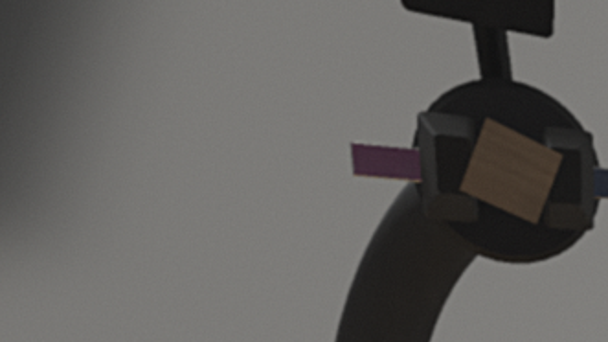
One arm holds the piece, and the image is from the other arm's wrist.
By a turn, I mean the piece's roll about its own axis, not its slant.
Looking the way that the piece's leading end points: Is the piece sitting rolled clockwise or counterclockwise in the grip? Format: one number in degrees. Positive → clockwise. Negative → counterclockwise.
-21
